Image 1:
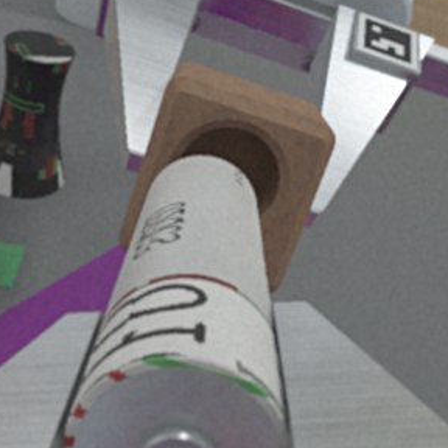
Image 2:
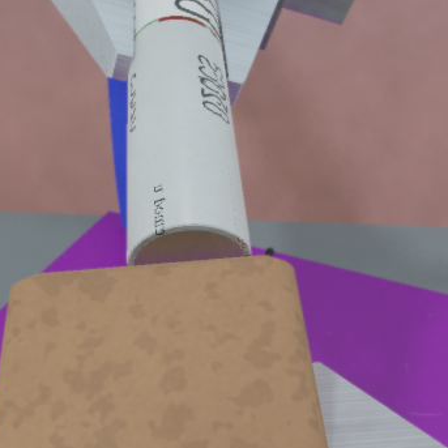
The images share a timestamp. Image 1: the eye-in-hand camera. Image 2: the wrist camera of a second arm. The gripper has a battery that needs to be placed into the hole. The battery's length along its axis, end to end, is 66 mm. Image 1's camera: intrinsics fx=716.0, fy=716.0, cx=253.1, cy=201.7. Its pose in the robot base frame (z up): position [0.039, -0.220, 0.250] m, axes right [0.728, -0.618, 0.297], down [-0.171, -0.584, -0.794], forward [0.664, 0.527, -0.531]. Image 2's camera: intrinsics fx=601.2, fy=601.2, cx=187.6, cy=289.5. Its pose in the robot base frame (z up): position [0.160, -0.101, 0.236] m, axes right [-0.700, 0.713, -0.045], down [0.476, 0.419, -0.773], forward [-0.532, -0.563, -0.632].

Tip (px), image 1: [201, 208]
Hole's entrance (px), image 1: [228, 180]
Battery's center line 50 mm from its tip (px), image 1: [186, 362]
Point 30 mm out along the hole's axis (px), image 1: [229, 238]
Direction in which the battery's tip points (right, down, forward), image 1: [-0.04, -0.30, 0.95]
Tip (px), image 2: [189, 266]
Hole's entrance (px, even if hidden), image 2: [164, 322]
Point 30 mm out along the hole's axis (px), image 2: [159, 162]
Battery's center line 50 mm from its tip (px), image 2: [175, 59]
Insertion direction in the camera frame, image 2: [0.05, 0.82, -0.57]
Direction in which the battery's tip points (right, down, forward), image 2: [0.05, 0.82, -0.57]
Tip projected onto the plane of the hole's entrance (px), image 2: [194, 331]
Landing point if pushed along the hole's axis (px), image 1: [203, 189]

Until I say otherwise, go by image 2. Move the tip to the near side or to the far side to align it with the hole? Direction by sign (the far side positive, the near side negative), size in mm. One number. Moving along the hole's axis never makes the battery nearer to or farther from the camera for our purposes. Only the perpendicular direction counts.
-2.9

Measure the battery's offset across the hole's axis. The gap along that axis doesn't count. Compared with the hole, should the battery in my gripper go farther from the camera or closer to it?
It should go closer to the camera.

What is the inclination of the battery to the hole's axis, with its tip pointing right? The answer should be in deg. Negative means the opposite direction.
0

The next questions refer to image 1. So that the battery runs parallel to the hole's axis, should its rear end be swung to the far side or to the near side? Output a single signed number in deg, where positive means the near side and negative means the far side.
0
